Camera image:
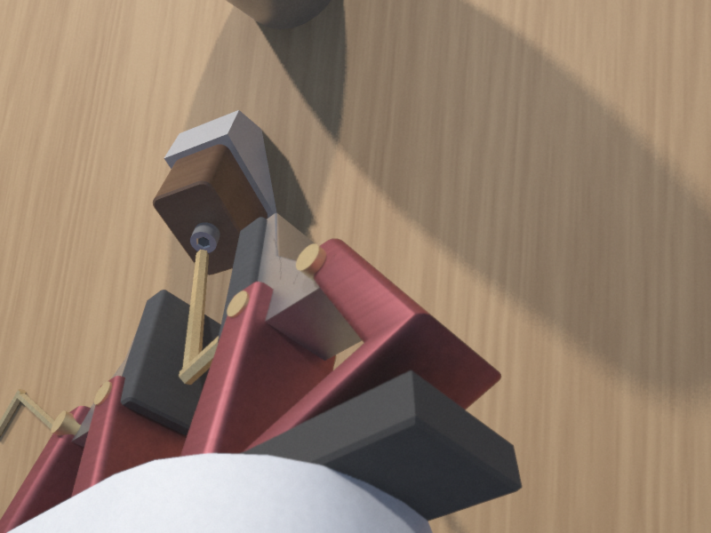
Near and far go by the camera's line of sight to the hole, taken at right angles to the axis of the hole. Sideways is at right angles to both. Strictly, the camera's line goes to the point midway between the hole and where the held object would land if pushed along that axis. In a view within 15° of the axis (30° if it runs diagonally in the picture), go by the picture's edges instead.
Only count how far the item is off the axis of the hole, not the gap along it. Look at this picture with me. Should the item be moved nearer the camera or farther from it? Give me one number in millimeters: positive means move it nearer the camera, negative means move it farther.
-10.9 mm
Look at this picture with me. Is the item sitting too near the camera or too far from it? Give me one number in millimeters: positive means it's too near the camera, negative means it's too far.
+10.9 mm
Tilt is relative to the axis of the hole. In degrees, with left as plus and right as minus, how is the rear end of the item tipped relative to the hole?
-7°
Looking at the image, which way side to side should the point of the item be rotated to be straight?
Right
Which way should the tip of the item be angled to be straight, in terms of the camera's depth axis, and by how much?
Toward the camera, 16°
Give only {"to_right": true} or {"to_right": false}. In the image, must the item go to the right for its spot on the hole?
{"to_right": false}
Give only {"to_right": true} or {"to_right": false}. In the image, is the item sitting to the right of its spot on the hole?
{"to_right": true}
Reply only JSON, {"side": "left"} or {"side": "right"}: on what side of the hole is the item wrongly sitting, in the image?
{"side": "right"}
